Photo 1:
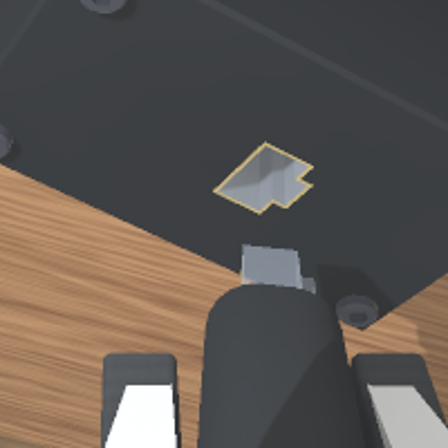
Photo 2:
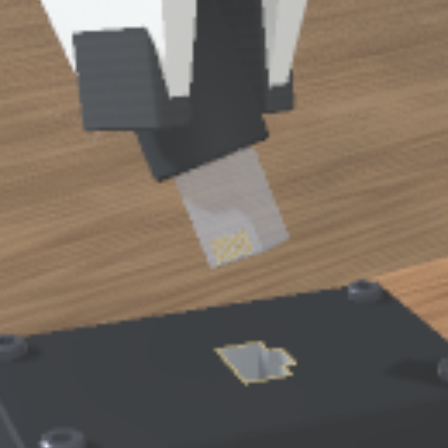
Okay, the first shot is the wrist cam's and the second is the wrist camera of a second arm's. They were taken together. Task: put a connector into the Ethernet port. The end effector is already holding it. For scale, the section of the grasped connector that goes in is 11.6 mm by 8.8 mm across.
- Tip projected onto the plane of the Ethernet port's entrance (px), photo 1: (267, 174)
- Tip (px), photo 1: (266, 291)
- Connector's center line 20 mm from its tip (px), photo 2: (200, 129)
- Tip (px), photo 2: (250, 254)
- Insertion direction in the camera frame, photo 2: [-0.04, 0.87, 0.50]
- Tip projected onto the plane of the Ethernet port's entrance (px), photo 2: (250, 359)

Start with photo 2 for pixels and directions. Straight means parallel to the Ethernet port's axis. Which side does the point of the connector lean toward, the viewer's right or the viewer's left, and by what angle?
The viewer's right, 22°
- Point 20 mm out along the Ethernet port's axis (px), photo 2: (253, 244)
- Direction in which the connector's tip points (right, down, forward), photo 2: [0.36, 0.91, 0.21]

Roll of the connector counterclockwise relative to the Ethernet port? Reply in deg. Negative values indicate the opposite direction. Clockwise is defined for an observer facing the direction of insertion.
30

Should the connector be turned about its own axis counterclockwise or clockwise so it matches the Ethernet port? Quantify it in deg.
Clockwise, 30°
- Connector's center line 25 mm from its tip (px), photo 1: (274, 425)
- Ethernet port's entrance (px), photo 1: (262, 179)

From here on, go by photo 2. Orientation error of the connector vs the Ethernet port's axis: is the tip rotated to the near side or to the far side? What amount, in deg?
Near side, 18°

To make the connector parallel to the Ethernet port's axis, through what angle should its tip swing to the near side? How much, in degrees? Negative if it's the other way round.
-18
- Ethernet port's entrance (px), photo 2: (252, 362)

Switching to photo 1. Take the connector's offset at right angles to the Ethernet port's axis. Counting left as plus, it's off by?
-0.6 mm

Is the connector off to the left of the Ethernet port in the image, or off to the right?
It's off to the right.
